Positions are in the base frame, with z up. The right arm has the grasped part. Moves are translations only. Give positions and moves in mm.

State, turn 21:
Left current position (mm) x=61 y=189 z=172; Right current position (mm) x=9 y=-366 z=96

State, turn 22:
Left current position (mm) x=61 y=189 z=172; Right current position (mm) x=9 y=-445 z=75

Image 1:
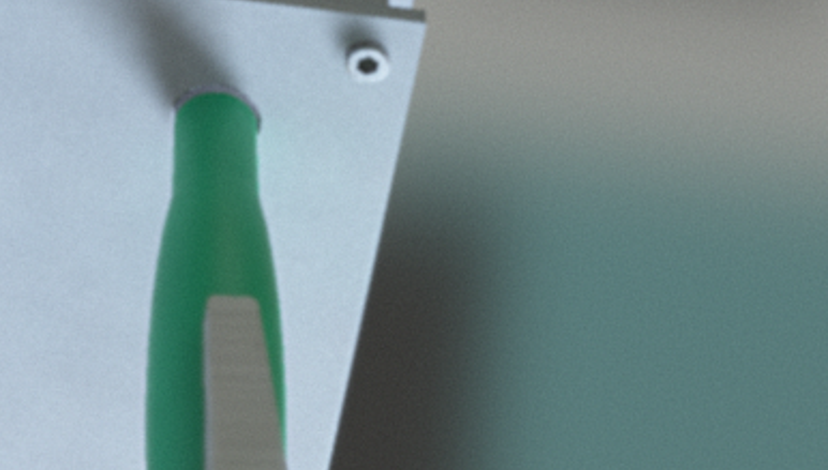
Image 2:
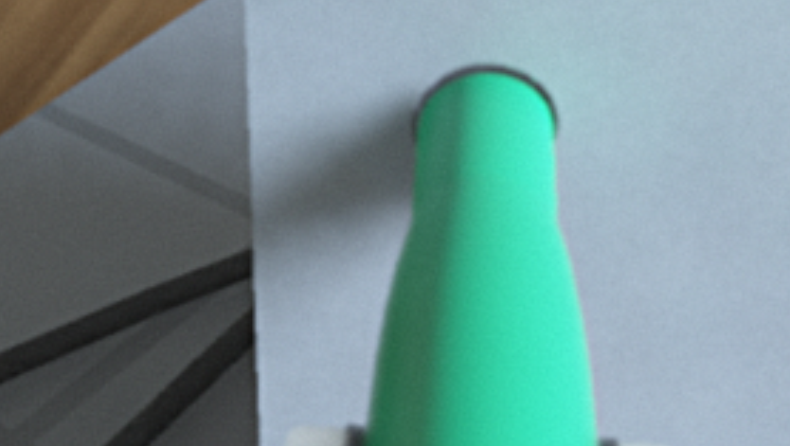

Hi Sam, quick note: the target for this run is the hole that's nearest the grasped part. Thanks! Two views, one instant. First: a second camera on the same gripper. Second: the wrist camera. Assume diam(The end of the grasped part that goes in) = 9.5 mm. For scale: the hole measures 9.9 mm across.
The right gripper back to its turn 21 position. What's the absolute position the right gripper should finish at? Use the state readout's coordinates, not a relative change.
x=9 y=-366 z=96
